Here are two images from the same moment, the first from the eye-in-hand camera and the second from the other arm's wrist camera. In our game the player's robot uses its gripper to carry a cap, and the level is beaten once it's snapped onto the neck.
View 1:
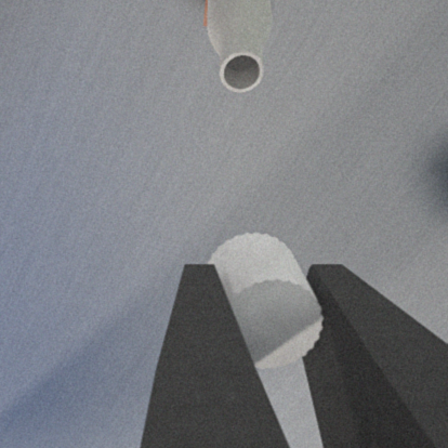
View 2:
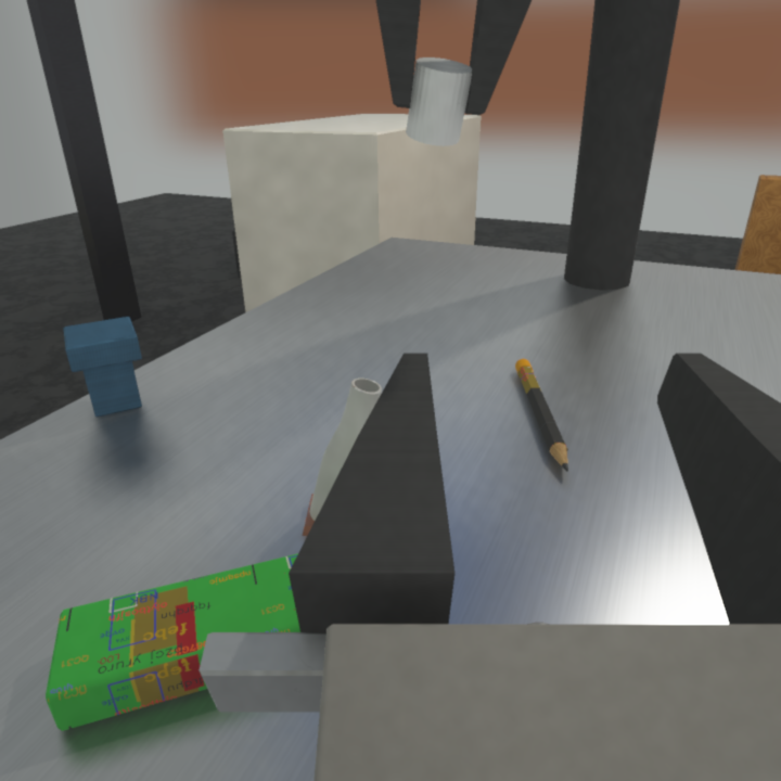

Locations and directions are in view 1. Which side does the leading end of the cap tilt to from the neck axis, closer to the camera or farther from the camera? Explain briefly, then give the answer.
Leading end at [250, 274]
20 mm back along its center line: [270, 324]
If it were straight, that would be at [253, 346]
The difference has a component of 18.2 px closer to the camera
At about 4.43 px/mm, that's 18.2 / 4.43 = 4.1 mm
Its tail end leans asin(4.1 / 20) = 12° that way, so its leading end points farther from the camera
Final answer: Farther

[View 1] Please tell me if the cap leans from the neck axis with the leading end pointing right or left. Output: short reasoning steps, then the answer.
Leading end at [250, 274]
20 mm back along its center line: [270, 324]
If it were straight, that would be at [253, 346]
The difference has a component of 17.3 px right
At about 6.17 px/mm, that's 17.3 / 6.17 = 2.8 mm
Its tail end leans asin(2.8 / 20) = 8° that way, so its leading end points left
Final answer: Left
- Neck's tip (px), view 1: [241, 72]
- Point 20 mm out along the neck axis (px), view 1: [243, 104]
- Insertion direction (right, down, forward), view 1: [0.16, -0.65, 0.75]
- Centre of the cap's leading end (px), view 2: [432, 136]
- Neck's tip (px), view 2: [366, 385]
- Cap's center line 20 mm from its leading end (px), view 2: [444, 66]
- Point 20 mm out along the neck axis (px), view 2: [379, 338]
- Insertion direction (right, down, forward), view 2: [-0.25, 0.86, 0.45]
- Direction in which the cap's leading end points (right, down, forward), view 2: [-0.13, 0.75, 0.64]
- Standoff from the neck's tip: 90.2 mm
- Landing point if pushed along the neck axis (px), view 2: [367, 384]
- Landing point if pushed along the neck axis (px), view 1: [241, 76]
